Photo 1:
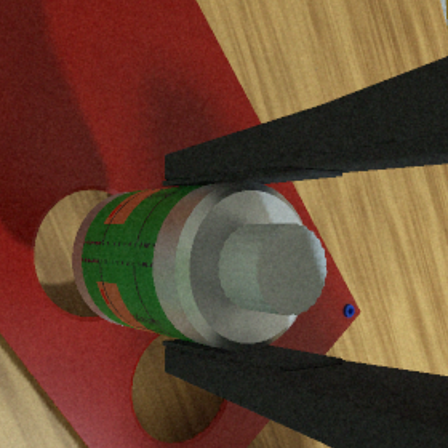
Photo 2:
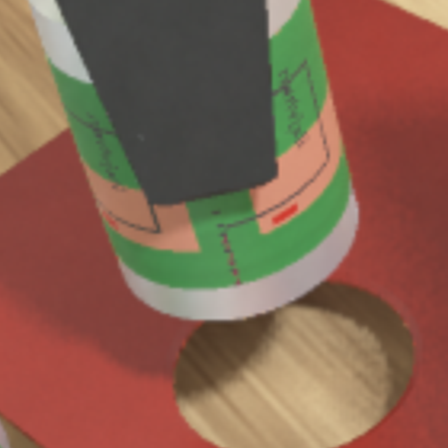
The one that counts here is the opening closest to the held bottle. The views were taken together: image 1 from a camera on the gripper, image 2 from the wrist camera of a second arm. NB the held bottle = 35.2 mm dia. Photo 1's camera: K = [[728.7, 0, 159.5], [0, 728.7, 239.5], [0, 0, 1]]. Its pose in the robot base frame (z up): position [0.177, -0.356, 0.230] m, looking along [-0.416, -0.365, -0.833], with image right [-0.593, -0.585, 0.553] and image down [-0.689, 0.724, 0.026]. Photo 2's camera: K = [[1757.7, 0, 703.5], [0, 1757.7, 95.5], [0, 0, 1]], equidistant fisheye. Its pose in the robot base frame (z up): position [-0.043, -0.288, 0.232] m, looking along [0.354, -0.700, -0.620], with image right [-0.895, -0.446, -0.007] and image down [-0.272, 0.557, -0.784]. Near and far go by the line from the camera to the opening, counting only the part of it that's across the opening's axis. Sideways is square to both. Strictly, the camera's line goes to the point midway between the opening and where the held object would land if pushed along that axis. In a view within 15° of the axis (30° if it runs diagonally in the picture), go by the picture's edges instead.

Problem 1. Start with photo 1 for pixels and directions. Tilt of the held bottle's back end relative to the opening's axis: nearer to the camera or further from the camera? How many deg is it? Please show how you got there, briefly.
If it were straight, the held bottle would be seen about 31° from end-on
It's seen about 29° from end-on
Its back end leans 31 - 29 = 2° nearer to the camera, so its leading end points further from the camera
So: Nearer, 2°

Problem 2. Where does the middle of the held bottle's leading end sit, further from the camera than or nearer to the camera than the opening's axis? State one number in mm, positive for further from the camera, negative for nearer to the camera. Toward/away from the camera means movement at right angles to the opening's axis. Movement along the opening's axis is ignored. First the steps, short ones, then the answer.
Photo 1: leading end at (129, 258), opening at (94, 253)
Photo 2: leading end at (240, 242), opening at (291, 359)
Let g be the gap along the axis, d the offset away from photo 1's camera, and s the offset downward in photo 1
s ≈ 0.4 mm
In photo 1 it looks 9.4 mm out along the axis: 0.48 g + 0.88 d = 9.4
In photo 2 it looks 17.9 mm out along the axis: 0.7 g - 0.1 d - 0.7 s = 17.9
Solving: g = 25.5 mm, d = -3.2 mm
So: -3.2

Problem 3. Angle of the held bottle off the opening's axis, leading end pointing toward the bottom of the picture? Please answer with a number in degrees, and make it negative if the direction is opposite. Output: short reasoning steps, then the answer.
Leading end at (129, 258)
50 mm back along its center line: (245, 266)
If it were straight, that would be at (253, 269)
The difference has a component of 2.7 px toward the top of the picture
At about 4.81 px/mm, that's 2.7 / 4.81 = 0.6 mm
Its back end leans asin(0.6 / 50) = 1° that way, so its leading end points toward the bottom of the picture
So: +1

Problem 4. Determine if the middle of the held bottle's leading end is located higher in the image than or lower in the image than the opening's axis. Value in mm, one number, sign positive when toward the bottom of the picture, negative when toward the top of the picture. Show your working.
Leading end at (129, 258), opening at (94, 253)
Gap along the axis ≈ 25.5 mm
Pushed straight in, it lands at (84, 254)
Its miss has a component of 1.5 px toward the bottom of the picture
Scale that way ≈ 3.38 px/mm
Offset = 1.5 / 3.38 = 0.4 mm
So: +0.4

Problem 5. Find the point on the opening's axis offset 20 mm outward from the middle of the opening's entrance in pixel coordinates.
(129, 256)

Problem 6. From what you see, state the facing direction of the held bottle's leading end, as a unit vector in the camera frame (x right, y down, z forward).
[-0.51, -0.01, 0.86]

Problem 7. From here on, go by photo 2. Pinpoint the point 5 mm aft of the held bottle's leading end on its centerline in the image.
(233, 217)

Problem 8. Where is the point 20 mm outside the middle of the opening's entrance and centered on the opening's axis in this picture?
(269, 265)

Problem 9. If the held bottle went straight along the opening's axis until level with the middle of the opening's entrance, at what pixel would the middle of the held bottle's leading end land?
(271, 364)

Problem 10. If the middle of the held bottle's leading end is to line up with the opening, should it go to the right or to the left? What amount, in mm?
Right, 3.2 mm

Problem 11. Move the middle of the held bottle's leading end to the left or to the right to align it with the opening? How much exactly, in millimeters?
Right, 3.2 mm
